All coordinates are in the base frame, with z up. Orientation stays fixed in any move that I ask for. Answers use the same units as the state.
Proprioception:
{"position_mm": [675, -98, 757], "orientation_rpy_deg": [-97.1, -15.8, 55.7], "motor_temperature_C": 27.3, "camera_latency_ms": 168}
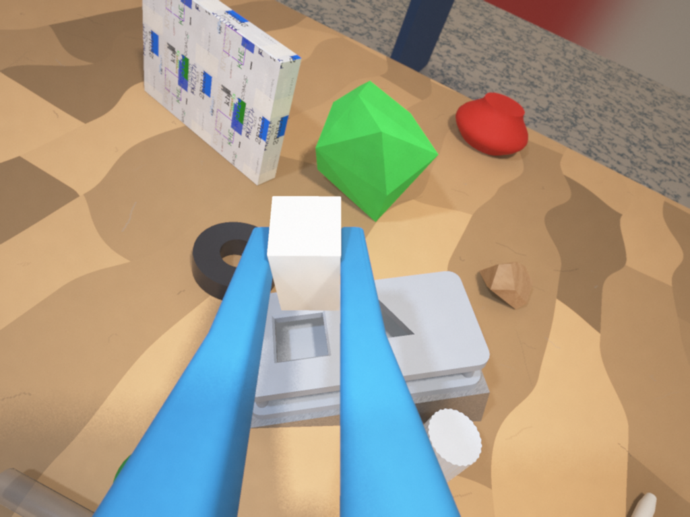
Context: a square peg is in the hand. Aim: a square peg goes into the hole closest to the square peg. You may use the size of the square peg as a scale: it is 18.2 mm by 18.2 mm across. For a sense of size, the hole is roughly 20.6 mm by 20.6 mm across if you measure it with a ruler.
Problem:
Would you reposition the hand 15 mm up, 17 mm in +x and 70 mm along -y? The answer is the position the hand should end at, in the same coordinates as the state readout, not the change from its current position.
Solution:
[692, -168, 772]
